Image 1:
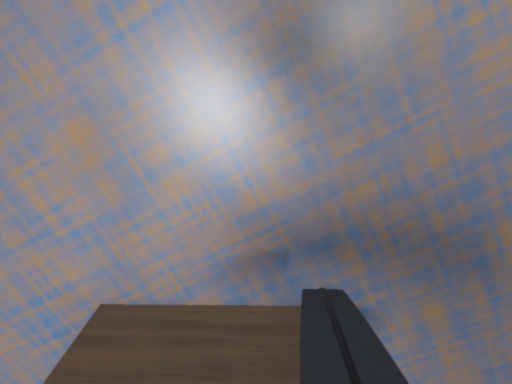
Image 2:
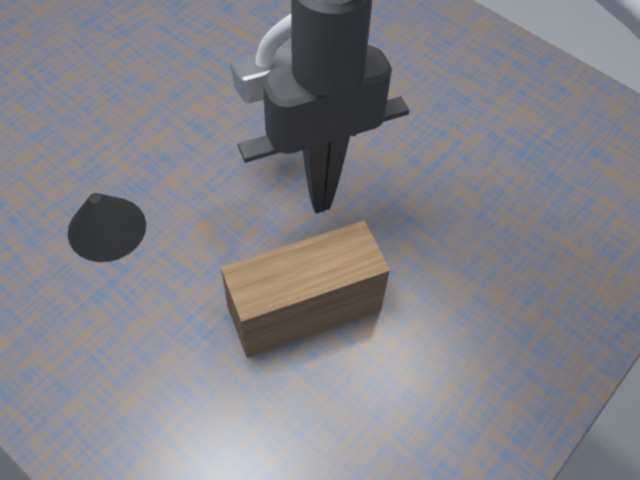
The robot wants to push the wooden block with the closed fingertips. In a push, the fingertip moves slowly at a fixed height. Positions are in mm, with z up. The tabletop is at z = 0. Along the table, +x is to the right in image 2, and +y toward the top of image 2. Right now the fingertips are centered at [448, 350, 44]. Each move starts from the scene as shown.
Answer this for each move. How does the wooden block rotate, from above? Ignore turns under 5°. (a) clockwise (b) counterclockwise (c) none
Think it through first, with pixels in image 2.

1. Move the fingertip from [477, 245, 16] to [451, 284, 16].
Center of mass: [305, 289]
Path: [355, 333] to [324, 291]
Looking along the push, its line passes 19 mm right of the center of mass.
Pushing on the right turns it counterclockwise.
Answer: b

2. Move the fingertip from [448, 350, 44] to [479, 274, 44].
Center of mass: [305, 289]
Path: [321, 209] to [358, 287]
Looking along the push, its line passes 40 mm left of the center of mass.
Pushing on the left turns it clockwise.
Answer: a

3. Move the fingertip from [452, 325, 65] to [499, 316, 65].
Center of mass: [305, 289]
Path: [326, 220] to [384, 230]
Looking along the push, its line passes 52 mm left of the center of mass.
Pushing on the left turns it clockwise.
Answer: a
